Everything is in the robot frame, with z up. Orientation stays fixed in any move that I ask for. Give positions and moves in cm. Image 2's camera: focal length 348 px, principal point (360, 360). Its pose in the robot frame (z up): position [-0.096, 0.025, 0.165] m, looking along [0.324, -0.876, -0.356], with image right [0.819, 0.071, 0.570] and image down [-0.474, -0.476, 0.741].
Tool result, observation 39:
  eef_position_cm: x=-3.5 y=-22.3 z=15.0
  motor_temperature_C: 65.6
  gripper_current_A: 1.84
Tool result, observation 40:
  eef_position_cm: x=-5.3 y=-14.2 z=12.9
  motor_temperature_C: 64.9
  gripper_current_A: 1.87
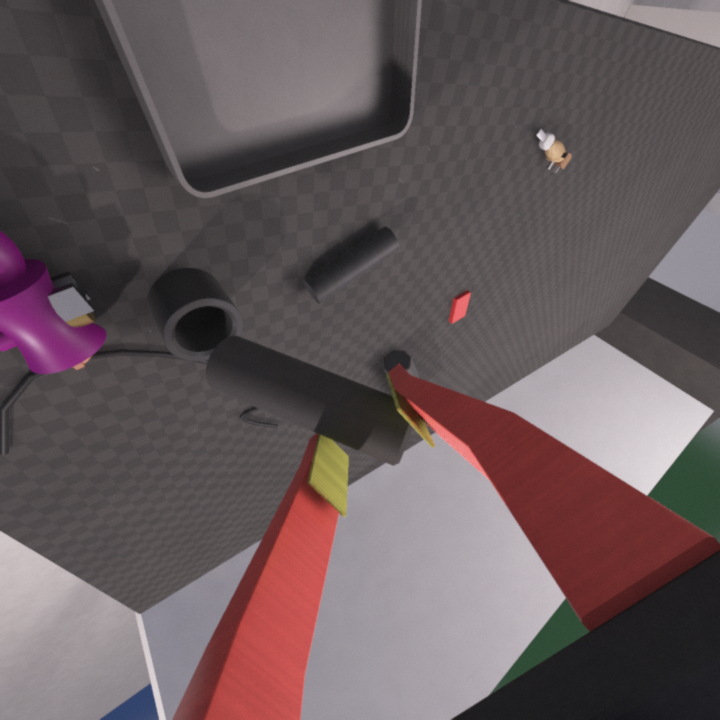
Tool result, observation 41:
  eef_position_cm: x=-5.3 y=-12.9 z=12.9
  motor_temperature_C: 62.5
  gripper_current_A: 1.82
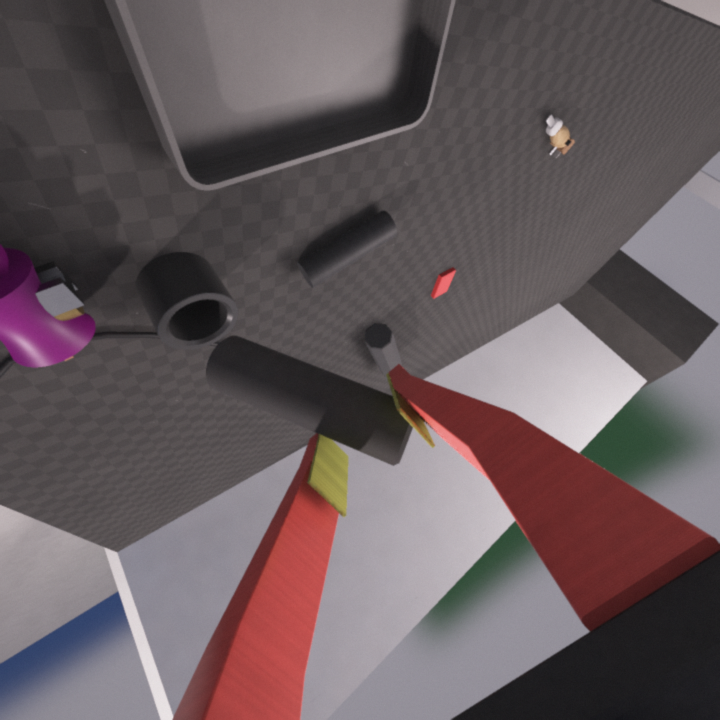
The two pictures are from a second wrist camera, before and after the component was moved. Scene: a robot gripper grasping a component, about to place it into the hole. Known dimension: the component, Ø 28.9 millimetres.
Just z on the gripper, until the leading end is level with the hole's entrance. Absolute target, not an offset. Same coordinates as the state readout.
x=-5.3 y=-12.9 z=9.8

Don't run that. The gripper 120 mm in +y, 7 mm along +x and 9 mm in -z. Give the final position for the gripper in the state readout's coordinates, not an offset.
x=-4.6 y=-0.9 z=12.0

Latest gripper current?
1.82 A

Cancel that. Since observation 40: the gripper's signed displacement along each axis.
x=0.0 y=1.3 z=0.0
